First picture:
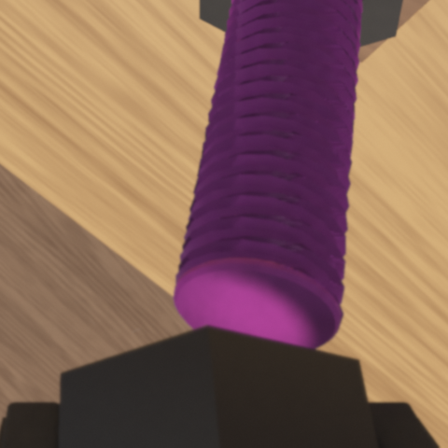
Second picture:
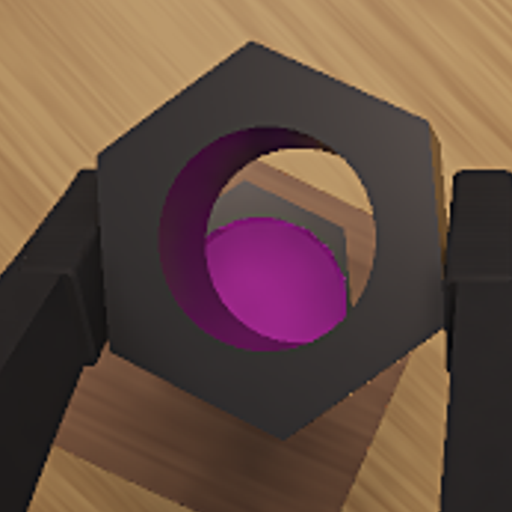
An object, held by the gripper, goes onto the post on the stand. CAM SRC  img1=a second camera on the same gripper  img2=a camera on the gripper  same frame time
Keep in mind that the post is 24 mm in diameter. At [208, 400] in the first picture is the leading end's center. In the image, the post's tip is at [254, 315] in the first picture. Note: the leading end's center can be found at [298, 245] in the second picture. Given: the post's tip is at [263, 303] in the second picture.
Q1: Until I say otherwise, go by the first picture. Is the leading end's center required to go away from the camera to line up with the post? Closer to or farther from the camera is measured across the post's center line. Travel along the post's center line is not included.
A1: No
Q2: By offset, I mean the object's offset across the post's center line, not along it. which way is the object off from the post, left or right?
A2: left
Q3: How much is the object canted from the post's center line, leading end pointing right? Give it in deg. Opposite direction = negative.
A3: -14
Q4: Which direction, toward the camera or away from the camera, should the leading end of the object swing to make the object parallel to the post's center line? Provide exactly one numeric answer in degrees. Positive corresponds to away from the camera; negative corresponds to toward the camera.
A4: 1
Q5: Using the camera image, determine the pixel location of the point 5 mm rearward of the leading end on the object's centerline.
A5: [211, 436]
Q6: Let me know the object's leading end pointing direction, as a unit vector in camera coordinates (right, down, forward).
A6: [0.00, -0.74, 0.67]
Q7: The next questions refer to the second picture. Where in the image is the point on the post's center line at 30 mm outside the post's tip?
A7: [270, 311]
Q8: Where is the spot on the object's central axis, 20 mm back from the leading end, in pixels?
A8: [265, 238]
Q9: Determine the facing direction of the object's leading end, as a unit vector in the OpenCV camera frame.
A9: [-0.01, 0.11, 0.99]
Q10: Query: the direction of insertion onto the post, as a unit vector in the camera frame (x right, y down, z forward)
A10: [-0.25, 0.09, 0.96]
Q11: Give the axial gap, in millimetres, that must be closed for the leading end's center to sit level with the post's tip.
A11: 10.1 mm
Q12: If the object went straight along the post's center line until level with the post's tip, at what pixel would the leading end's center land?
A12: [294, 246]
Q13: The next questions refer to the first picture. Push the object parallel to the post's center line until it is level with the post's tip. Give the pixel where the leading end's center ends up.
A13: [218, 335]
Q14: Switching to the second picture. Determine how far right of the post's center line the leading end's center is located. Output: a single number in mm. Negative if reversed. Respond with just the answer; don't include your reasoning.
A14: 4.2
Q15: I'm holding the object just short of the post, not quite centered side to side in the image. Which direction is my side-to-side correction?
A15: Leftward.
